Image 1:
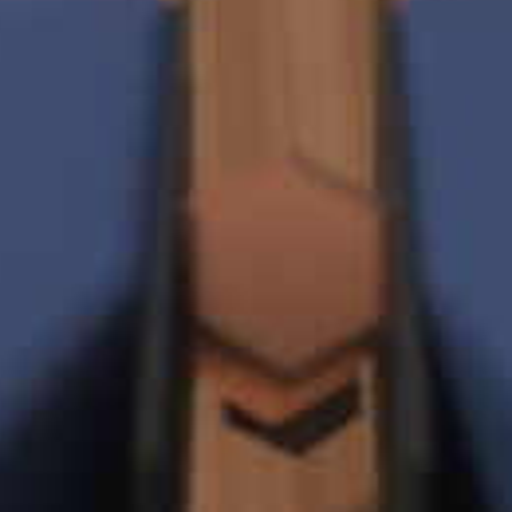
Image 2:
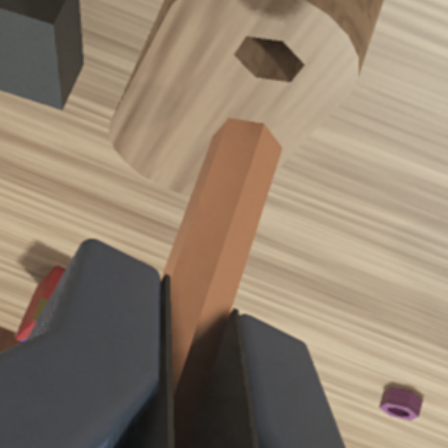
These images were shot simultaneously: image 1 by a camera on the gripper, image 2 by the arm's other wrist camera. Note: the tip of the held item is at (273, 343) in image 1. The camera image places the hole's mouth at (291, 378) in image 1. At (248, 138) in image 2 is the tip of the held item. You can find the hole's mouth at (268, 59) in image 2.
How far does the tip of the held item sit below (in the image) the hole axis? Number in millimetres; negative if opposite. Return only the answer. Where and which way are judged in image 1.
0
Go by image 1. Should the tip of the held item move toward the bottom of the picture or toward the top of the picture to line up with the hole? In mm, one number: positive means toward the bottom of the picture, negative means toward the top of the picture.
0
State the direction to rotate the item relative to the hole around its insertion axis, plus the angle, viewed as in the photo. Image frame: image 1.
counterclockwise, 4.9°
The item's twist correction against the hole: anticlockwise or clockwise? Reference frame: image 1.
The twist correction is anticlockwise.
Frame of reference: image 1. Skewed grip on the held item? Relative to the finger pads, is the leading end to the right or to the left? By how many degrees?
0.9° left
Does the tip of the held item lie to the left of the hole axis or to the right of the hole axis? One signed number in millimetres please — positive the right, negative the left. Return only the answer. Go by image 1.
-1
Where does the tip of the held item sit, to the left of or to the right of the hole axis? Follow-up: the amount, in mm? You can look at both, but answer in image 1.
1 mm left
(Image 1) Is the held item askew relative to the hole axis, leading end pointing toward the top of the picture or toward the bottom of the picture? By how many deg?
8.0° up
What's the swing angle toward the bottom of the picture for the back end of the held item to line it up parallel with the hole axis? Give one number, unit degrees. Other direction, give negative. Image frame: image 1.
-8.0
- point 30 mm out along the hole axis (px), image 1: (293, 256)
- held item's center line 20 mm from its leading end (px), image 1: (278, 318)
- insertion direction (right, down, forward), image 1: [0.00, 0.34, 0.94]
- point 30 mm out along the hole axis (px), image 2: (187, 274)
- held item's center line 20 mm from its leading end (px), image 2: (200, 278)
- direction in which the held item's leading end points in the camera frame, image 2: [0.30, -0.80, 0.52]
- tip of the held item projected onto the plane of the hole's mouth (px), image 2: (276, 62)
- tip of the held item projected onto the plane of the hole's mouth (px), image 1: (273, 382)
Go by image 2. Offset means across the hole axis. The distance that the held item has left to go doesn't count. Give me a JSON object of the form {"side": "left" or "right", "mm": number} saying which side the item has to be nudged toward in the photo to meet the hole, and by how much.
{"side": "left", "mm": 1}
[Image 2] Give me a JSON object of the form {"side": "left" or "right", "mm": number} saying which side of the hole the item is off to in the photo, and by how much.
{"side": "right", "mm": 1}
